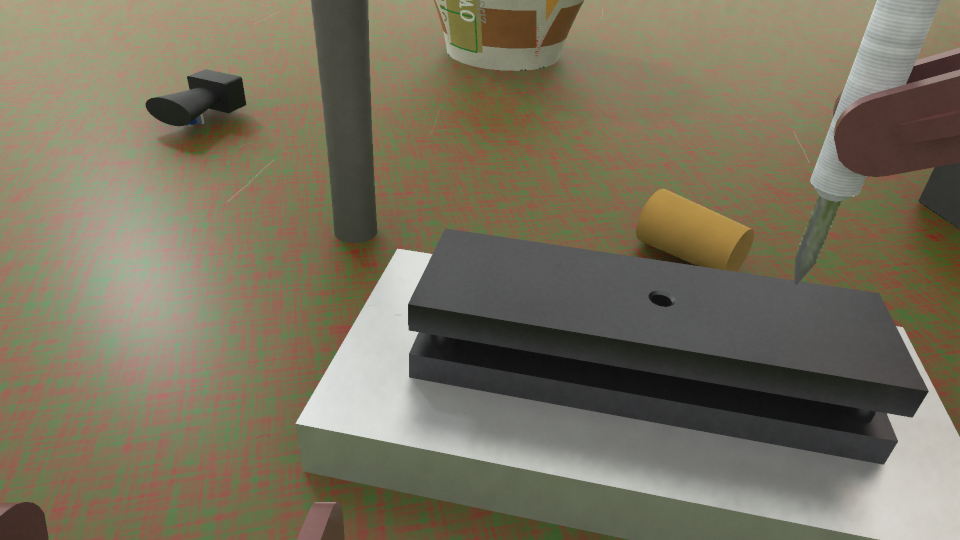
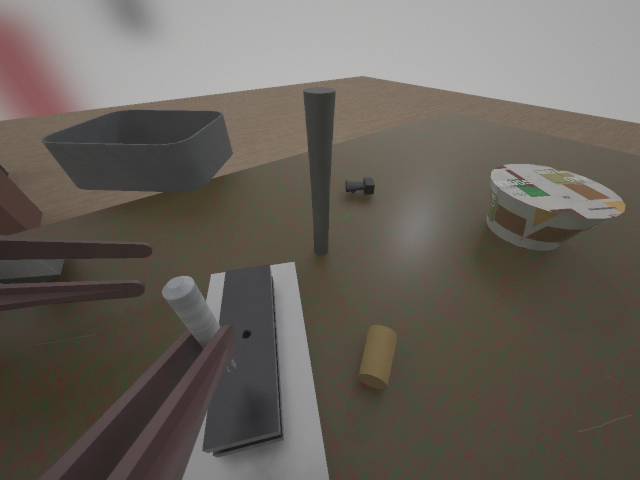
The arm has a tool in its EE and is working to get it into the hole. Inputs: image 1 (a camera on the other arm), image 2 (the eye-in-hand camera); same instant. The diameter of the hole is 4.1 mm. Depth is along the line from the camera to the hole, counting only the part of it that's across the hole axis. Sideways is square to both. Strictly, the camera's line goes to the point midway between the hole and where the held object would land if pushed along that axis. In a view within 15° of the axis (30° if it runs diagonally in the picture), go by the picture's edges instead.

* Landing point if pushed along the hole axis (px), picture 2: (240, 380)
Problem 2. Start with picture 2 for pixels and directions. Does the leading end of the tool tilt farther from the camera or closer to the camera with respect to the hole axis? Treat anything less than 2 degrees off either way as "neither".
neither
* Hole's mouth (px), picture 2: (246, 333)
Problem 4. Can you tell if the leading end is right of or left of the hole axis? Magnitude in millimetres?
Left, 11.7 mm
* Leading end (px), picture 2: (235, 372)
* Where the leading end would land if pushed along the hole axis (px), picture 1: (780, 323)
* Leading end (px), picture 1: (795, 283)
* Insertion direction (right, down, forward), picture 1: [-0.05, 0.82, 0.57]
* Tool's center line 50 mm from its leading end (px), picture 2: (191, 306)
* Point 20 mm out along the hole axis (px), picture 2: (236, 313)
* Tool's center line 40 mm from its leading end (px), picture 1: (883, 62)
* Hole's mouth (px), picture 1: (661, 298)
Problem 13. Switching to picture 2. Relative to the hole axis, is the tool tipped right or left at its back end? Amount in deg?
0 degrees
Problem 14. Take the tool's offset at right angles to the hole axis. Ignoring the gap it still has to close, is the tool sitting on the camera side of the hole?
Yes
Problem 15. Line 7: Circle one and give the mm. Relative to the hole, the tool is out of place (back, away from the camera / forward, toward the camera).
Forward, toward the camera, 18.7 mm
